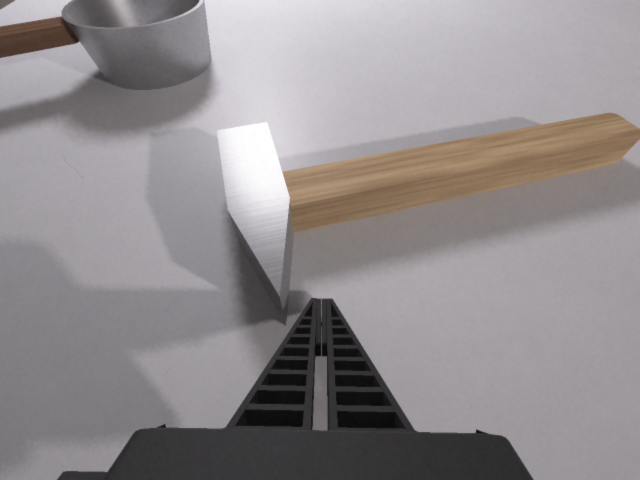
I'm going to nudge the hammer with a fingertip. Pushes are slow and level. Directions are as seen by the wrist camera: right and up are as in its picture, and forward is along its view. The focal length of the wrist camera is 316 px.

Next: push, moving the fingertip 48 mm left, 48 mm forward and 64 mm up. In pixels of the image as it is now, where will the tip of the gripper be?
(247, 190)

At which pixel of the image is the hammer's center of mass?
(284, 194)

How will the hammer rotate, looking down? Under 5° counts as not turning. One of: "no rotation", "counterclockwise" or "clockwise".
clockwise

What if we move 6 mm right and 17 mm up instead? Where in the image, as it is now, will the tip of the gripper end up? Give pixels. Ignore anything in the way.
(334, 270)

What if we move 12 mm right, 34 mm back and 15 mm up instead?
(352, 283)

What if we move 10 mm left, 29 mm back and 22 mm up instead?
(296, 263)

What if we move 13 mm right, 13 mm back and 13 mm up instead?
(350, 281)

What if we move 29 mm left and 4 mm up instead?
(263, 295)
